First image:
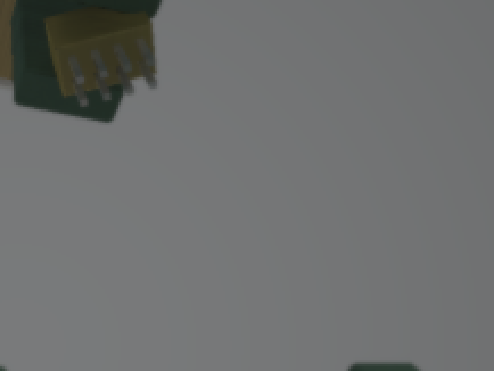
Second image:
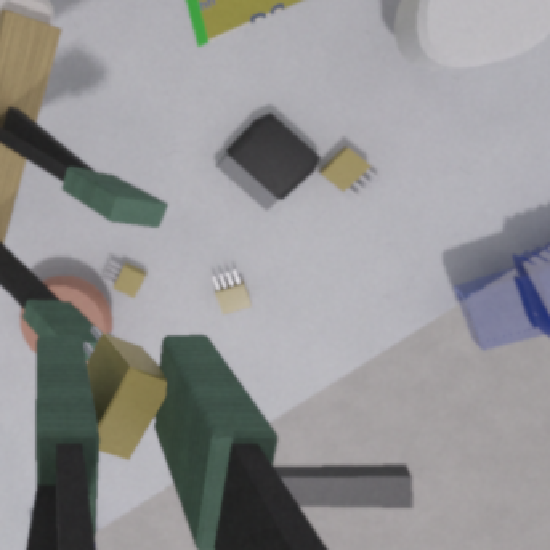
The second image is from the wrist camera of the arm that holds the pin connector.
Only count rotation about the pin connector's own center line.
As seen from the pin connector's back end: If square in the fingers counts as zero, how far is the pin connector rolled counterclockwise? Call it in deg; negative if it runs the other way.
-25

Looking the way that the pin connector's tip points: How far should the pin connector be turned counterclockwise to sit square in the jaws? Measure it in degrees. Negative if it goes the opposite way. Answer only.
+25

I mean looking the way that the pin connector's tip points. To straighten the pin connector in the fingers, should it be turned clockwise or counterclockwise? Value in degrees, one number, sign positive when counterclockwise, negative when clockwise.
+25
